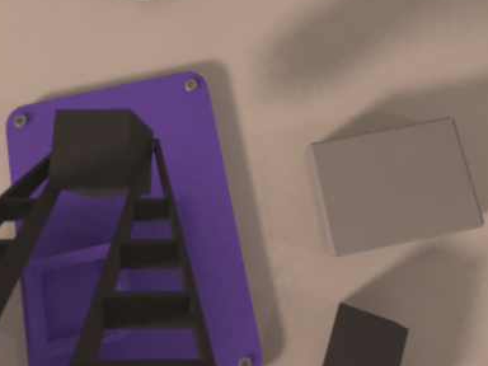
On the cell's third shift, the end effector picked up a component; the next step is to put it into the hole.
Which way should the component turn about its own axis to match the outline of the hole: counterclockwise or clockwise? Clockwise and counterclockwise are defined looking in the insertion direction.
Counterclockwise
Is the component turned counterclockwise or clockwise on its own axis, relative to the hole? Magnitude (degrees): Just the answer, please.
Clockwise, 13°
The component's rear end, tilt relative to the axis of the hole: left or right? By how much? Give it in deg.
Left, 1°
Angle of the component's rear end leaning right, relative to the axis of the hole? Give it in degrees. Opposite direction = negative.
-1
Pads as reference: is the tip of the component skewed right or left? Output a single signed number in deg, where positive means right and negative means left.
1
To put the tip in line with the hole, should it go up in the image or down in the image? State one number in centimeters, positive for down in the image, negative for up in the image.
3.73
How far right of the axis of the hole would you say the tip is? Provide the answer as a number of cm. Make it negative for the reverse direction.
1.32
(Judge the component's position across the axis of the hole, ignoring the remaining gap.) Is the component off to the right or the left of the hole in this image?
The right
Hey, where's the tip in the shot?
[120, 163]
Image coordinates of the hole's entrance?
[74, 299]
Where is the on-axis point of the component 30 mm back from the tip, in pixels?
[92, 148]
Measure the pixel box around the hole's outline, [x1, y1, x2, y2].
[37, 257, 112, 343]
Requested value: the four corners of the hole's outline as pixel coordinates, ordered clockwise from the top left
[37, 273], [103, 257], [112, 327], [45, 343]
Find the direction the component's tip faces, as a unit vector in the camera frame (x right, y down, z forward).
[0.00, 0.30, 0.95]
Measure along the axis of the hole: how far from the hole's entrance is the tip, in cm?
1.34 cm
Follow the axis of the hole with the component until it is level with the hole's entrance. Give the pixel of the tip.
[129, 169]
